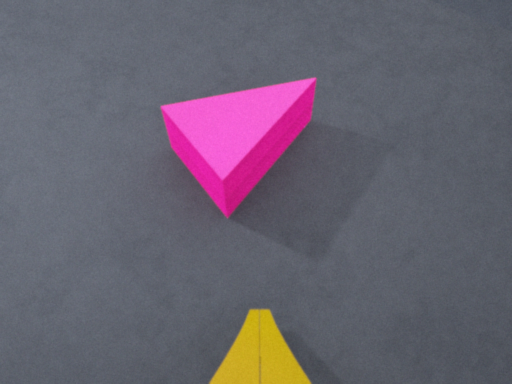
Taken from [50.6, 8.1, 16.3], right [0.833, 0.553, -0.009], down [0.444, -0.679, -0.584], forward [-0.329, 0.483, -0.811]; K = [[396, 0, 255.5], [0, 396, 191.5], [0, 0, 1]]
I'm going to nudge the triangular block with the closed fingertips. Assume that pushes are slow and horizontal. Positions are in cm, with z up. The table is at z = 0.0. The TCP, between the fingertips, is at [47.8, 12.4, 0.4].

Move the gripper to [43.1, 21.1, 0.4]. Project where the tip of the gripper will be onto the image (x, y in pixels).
[274, 139]

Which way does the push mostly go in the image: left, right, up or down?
up

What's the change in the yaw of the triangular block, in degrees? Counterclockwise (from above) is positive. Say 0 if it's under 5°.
17
